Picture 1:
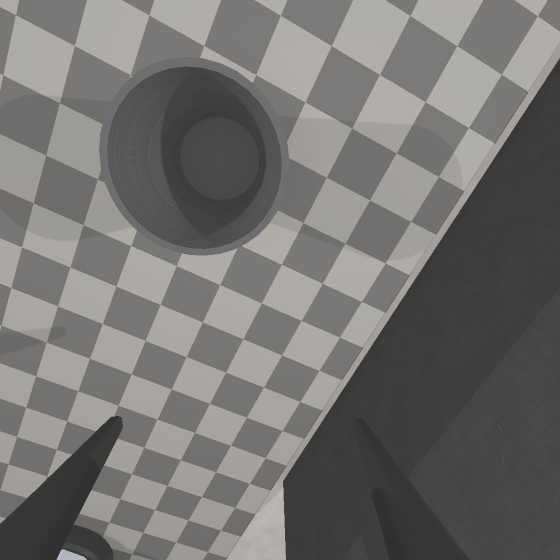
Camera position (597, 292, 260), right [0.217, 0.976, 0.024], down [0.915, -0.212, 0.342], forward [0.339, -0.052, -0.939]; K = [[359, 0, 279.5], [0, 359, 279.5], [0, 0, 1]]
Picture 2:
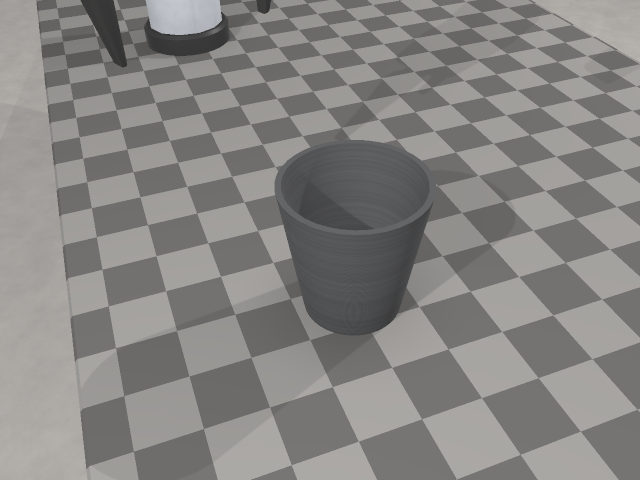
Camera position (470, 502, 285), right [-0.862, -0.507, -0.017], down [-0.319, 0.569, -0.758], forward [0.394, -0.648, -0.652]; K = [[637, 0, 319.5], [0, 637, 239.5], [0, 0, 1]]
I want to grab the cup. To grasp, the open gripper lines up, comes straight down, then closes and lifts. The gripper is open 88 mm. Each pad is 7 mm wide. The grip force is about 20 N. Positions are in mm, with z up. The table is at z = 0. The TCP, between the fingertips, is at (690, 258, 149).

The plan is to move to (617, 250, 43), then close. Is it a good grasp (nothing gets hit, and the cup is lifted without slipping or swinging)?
Yes.

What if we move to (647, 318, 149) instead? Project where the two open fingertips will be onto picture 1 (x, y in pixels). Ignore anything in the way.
(248, 284) and (510, 289)

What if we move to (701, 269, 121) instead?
(178, 391) and (367, 393)
